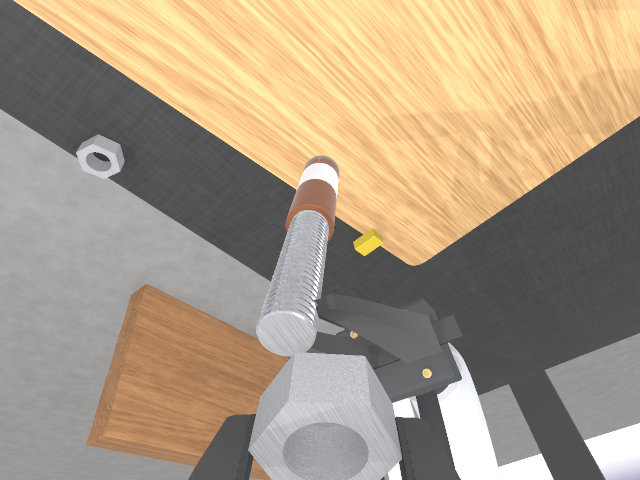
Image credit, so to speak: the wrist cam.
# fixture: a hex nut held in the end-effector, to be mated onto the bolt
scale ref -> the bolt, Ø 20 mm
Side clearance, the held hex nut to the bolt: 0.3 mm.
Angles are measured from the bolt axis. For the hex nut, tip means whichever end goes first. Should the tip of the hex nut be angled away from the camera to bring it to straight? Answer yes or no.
no
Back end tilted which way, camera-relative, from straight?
Toward the camera.
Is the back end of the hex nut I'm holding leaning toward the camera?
Yes.
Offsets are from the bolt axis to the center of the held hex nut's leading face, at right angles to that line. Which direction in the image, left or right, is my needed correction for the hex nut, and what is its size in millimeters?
Left, 15 mm
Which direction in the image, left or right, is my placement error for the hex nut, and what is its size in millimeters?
Right, 15 mm
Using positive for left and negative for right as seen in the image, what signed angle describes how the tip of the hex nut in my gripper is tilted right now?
2°
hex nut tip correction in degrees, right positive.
2
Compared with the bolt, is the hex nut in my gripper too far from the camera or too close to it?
It's too far from the camera.
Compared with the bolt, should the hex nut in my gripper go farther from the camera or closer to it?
It should go closer to the camera.
